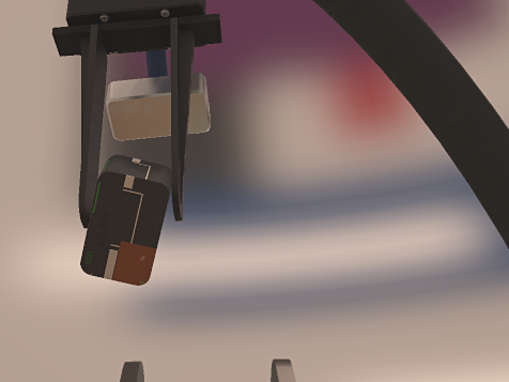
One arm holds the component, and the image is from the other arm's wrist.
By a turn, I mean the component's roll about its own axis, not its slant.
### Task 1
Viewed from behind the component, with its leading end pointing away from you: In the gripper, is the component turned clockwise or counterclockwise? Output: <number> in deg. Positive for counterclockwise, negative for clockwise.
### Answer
19
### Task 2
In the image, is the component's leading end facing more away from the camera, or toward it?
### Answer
toward
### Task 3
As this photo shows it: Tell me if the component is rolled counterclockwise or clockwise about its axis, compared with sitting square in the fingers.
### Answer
clockwise
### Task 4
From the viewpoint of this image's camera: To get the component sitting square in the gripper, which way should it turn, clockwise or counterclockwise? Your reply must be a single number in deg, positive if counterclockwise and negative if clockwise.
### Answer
19
